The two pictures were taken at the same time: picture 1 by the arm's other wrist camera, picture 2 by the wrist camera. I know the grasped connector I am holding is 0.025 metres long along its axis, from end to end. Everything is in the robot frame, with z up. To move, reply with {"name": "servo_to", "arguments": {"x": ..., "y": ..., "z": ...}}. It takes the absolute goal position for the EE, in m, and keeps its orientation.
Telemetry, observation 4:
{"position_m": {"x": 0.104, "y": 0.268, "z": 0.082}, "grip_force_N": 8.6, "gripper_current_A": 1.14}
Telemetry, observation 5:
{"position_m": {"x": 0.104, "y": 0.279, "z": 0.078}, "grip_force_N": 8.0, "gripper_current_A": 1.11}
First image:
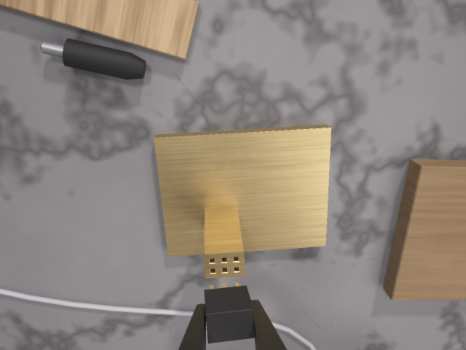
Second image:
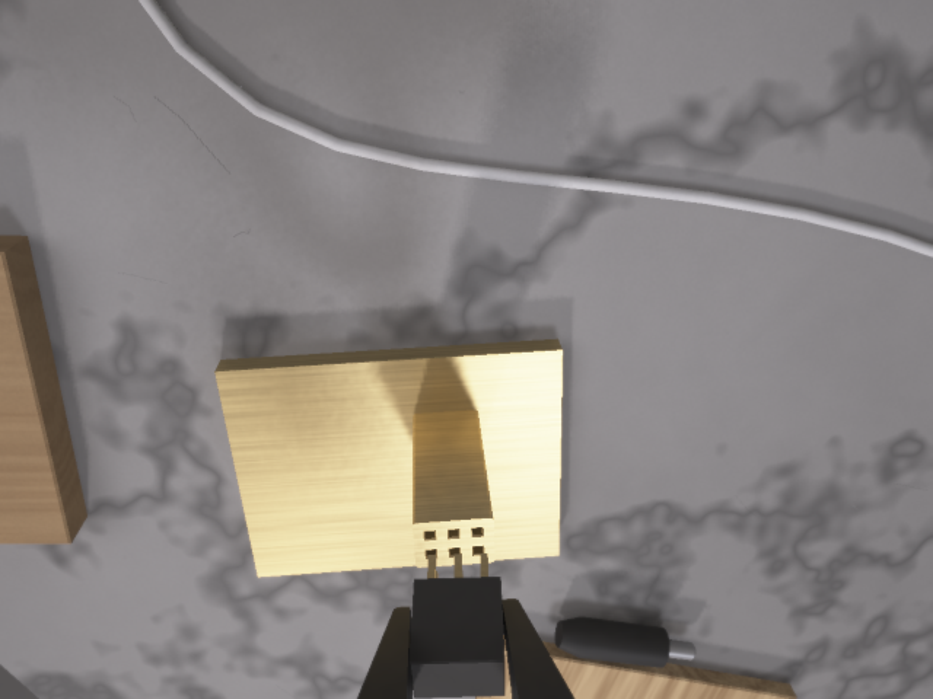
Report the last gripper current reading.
1.11 A

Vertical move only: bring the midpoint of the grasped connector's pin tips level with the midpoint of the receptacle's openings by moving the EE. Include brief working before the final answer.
Now at {"x": 0.104, "y": 0.279, "z": 0.078}
Move by {"x": 0.000, "y": 0.000, "z": -0.012}
x: 0.104 + 0.000 = 0.104
y: 0.279 + 0.000 = 0.279
z: 0.078 - 0.012 = 0.066
Answer: {"name": "servo_to", "arguments": {"x": 0.104, "y": 0.279, "z": 0.066}}

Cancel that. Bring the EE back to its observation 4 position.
{"name": "servo_to", "arguments": {"x": 0.104, "y": 0.268, "z": 0.082}}
